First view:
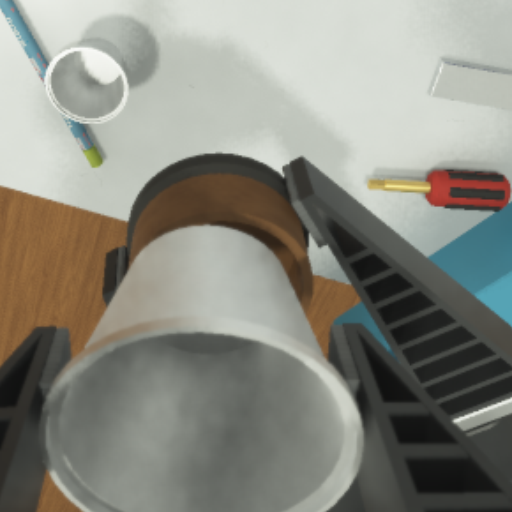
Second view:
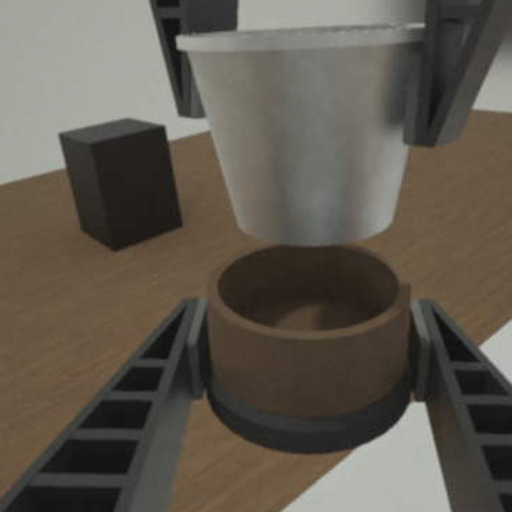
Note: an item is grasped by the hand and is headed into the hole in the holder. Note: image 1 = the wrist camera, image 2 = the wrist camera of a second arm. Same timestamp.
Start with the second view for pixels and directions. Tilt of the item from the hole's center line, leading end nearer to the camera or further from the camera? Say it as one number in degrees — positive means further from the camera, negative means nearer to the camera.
-1
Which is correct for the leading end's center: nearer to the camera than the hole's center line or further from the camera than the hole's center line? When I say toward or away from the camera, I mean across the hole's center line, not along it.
further
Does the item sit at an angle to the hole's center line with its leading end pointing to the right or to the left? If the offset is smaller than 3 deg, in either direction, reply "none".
none
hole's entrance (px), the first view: (220, 290)
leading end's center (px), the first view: (207, 293)
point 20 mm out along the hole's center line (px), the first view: (223, 359)
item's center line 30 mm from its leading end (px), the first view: (202, 417)
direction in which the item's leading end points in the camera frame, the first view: [0.02, -0.49, 0.87]
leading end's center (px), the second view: (314, 215)
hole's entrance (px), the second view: (308, 280)
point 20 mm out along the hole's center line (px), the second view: (307, 182)
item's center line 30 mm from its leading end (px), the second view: (309, 63)
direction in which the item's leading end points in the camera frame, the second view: [0.05, 0.95, 0.31]
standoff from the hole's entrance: 10.4 mm
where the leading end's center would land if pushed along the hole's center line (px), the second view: (314, 261)
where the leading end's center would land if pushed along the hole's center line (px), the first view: (206, 261)
